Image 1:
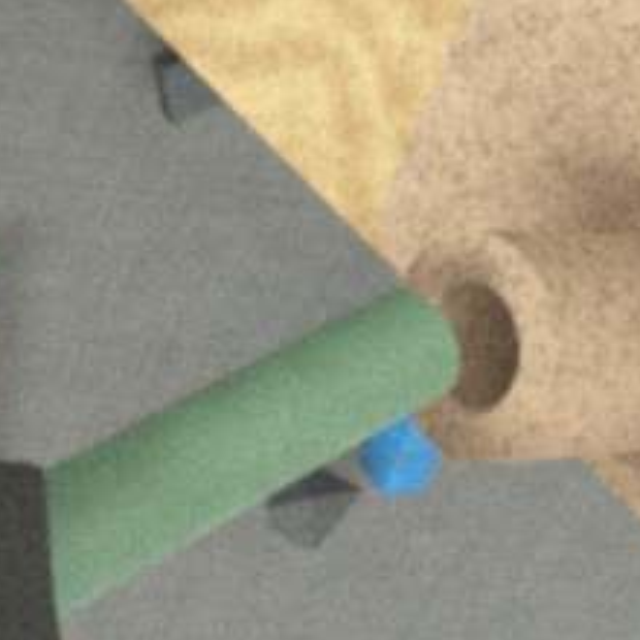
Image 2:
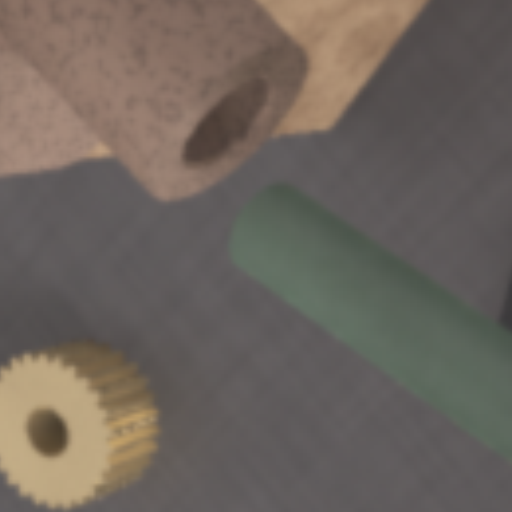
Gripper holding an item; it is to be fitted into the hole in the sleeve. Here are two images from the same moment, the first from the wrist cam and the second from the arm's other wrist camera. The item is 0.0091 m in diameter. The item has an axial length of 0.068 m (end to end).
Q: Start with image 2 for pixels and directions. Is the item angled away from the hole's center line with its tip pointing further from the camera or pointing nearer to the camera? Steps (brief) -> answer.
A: If it were straight, the item would be seen about 72° from end-on
It's seen about 54° from end-on
Its back end leans 72 - 54 = 18° nearer to the camera, so its tip points further from the camera
Final answer: Further

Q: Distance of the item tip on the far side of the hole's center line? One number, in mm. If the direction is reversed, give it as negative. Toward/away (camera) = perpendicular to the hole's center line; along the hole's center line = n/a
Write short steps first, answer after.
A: Image 2: tip at [266, 226], hole at [229, 123]
Image 1: tip at [416, 341], hole at [468, 345]
Let g be the gap along the axis, d the offset away from image 2's camera, and s the offset to the right in image 2
s ≈ -4.2 mm
In image 2 it looks 8.9 mm out along the axis: 0.93 g + 0.37 d + 0.01 s = 8.9
In image 1 it looks -0.4 mm across the axis (down is positive): -0.91 d + 0.42 s = -0.4
Solving: g = 10.2 mm, d = -1.5 mm
Final answer: -1.5

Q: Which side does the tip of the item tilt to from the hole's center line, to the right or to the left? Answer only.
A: Left
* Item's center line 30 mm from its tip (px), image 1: [119, 505]
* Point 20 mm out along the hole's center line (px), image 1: [285, 350]
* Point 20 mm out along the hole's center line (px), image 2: [372, 273]
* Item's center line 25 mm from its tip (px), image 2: [462, 363]
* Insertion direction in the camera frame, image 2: [-0.69, -0.72, 0.11]
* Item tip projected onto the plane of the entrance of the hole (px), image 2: [193, 149]
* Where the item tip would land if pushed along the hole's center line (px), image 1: [506, 339]
